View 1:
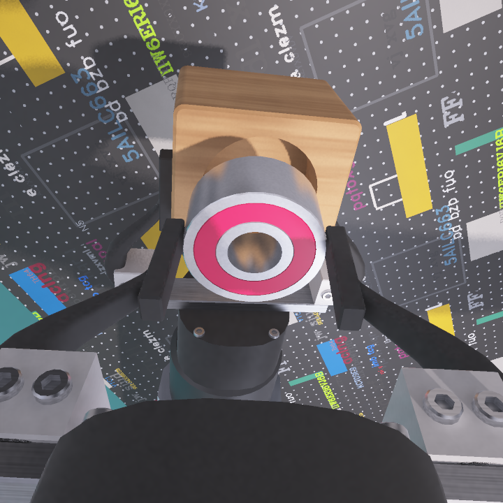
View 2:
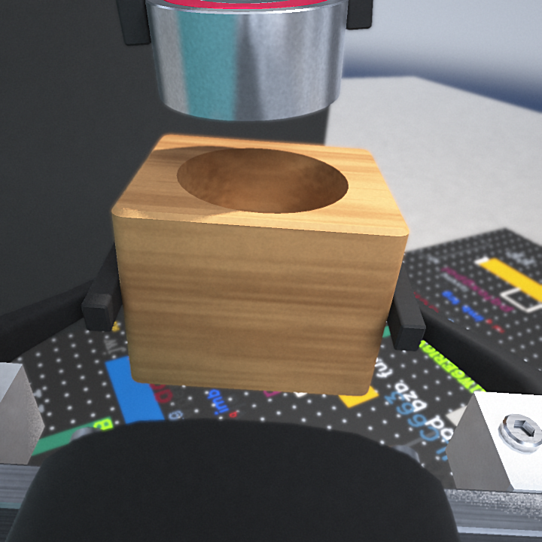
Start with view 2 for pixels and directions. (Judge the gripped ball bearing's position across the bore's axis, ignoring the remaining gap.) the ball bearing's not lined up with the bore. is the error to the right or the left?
to the left
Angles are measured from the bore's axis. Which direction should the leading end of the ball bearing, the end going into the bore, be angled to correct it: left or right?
left
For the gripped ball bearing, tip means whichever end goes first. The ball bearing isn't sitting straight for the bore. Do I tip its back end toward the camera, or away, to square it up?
Away
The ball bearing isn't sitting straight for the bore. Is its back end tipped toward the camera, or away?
Toward
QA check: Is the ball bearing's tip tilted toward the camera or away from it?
The tip is tilted 4.8° away from the camera.
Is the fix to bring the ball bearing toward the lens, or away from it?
Toward the lens, 2.8 mm.
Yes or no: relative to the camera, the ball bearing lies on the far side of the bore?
Yes
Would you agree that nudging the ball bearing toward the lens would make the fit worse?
No
